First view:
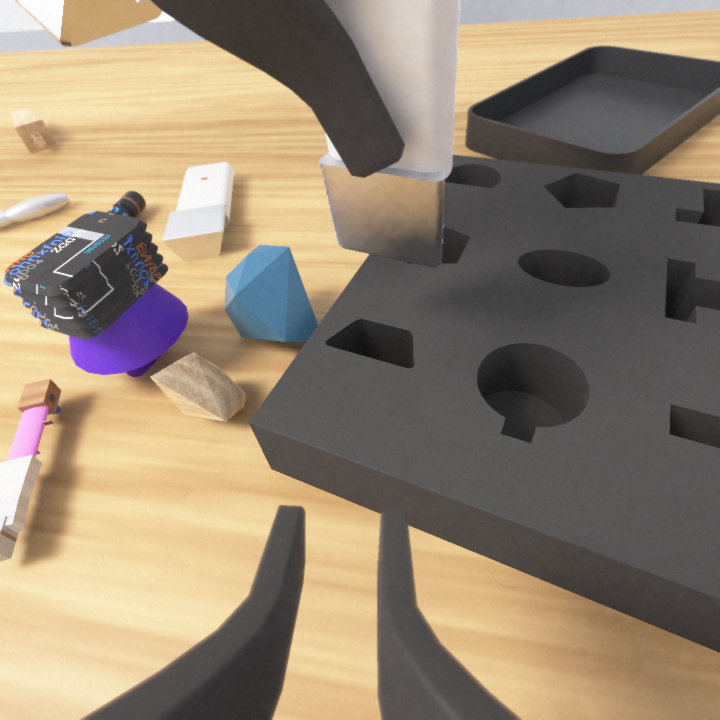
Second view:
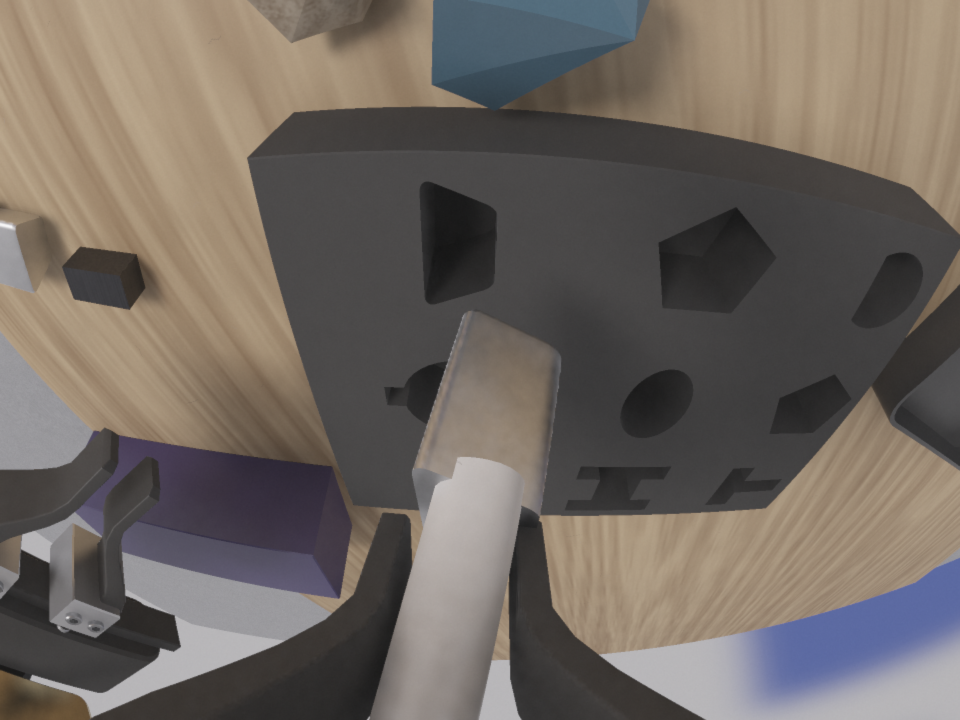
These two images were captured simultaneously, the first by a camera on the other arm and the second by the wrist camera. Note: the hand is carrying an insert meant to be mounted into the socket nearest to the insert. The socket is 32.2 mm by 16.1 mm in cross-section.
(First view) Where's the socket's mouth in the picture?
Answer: (375, 340)
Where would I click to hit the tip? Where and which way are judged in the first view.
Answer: (396, 239)
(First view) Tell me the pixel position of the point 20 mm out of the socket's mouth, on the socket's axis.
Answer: (371, 294)
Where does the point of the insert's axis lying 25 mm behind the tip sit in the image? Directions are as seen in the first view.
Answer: (389, 164)
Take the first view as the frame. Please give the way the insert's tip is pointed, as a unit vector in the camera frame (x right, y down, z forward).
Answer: [0.13, 0.53, 0.84]
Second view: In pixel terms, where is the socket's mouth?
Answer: (458, 248)
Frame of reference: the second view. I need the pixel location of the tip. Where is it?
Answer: (510, 380)
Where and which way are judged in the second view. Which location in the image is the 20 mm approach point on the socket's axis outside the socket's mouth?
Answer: (452, 308)
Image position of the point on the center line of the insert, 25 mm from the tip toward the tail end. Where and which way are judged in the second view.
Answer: (481, 511)
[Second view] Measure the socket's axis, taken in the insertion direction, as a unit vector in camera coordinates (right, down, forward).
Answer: [0.03, -0.72, 0.69]
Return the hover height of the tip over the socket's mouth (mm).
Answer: 33
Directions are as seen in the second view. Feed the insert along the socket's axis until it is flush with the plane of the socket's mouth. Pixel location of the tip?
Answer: (508, 266)
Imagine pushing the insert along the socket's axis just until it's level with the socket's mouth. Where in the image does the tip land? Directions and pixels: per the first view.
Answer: (398, 322)
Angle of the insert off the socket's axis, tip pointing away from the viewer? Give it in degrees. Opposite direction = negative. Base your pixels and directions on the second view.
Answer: -2
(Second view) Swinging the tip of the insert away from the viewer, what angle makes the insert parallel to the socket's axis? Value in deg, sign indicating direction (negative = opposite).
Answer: 2
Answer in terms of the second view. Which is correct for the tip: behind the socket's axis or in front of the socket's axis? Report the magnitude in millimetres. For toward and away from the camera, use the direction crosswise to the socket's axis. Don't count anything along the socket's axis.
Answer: 4 mm behind
